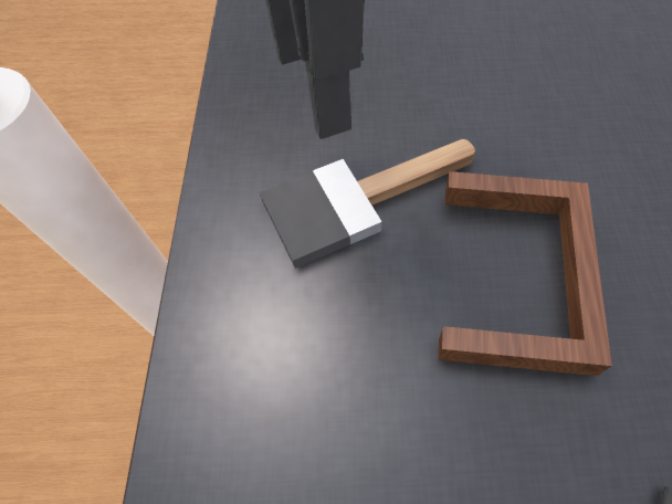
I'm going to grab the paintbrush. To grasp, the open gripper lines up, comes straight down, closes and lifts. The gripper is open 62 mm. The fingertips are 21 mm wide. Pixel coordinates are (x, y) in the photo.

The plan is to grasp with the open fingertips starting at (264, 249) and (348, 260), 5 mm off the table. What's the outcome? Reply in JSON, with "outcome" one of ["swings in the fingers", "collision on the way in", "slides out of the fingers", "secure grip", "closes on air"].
{"outcome": "slides out of the fingers"}
